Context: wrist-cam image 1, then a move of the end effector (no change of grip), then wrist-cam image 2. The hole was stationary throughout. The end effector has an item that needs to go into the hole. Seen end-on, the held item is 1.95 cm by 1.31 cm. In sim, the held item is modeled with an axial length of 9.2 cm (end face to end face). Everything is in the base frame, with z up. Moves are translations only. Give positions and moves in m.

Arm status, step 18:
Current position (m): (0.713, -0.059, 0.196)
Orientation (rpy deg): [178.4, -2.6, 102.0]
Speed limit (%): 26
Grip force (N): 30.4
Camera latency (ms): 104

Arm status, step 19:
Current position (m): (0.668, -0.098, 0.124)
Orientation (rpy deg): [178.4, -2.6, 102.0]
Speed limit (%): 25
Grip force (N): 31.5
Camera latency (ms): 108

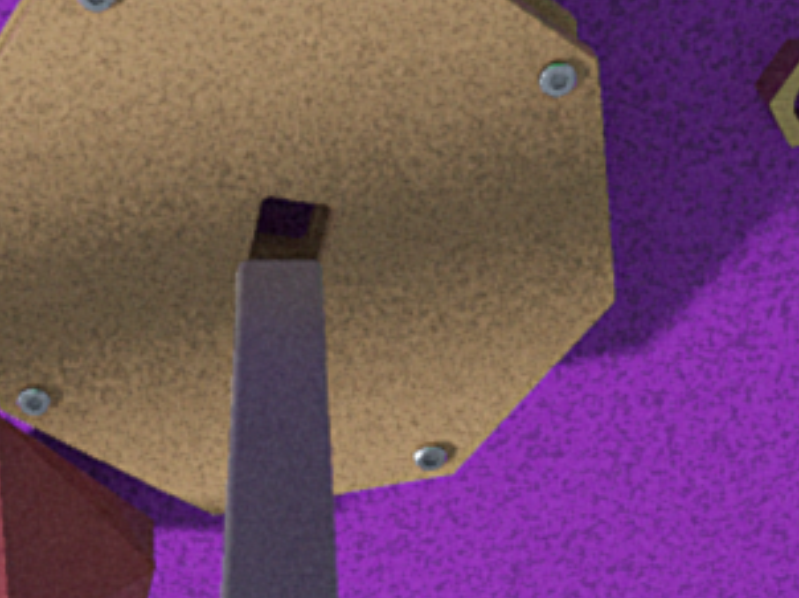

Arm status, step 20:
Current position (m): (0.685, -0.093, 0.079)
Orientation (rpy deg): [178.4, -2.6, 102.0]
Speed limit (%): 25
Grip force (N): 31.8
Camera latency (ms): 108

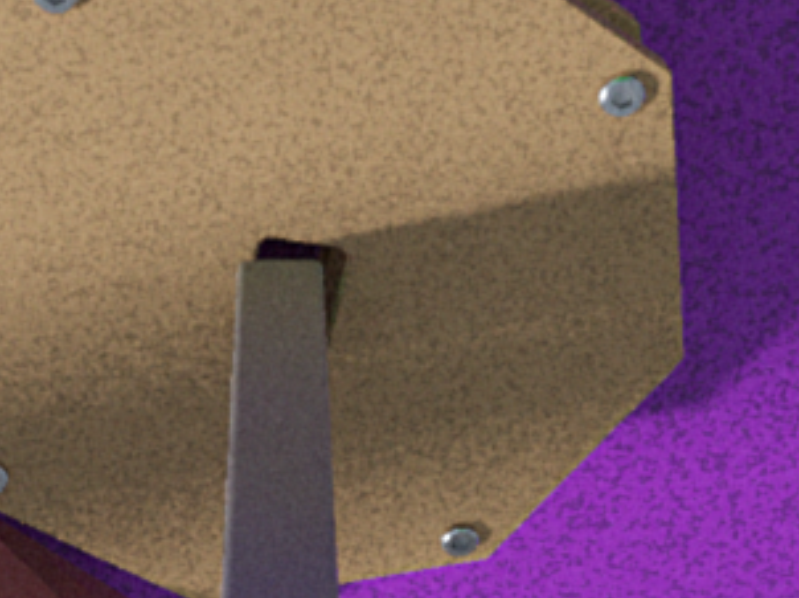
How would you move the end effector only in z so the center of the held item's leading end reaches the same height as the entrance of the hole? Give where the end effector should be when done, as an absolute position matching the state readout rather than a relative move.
(0.685, -0.093, 0.078)
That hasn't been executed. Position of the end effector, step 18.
(0.713, -0.059, 0.196)
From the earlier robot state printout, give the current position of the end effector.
(0.685, -0.093, 0.079)
